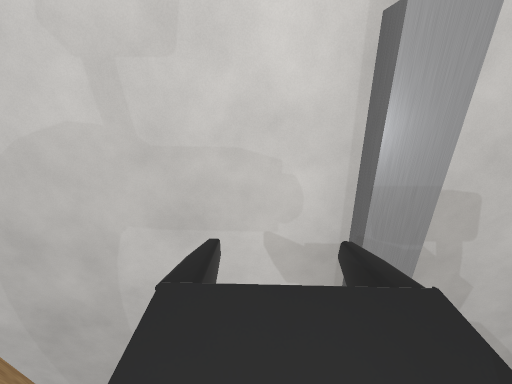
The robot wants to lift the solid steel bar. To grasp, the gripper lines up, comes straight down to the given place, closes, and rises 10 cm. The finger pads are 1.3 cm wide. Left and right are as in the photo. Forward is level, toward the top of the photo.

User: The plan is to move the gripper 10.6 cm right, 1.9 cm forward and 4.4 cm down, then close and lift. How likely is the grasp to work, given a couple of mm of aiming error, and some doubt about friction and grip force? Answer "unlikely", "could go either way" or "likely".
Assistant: unlikely

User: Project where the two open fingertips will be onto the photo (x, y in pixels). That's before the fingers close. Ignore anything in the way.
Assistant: (376, 186) and (472, 188)

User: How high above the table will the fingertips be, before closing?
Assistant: 0.3 cm

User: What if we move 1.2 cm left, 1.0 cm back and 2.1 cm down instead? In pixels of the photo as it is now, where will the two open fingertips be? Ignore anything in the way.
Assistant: (209, 238) and (309, 240)

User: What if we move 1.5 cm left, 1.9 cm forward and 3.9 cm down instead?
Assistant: (206, 189) and (303, 191)

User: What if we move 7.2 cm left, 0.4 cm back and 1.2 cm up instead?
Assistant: (82, 266) and (209, 269)

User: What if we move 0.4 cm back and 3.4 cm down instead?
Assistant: (228, 220) and (322, 222)

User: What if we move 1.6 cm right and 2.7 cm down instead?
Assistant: (249, 221) and (349, 223)

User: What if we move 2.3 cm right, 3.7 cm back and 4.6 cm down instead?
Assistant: (259, 246) and (341, 248)

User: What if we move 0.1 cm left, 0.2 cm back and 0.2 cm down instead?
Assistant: (220, 247) and (336, 249)
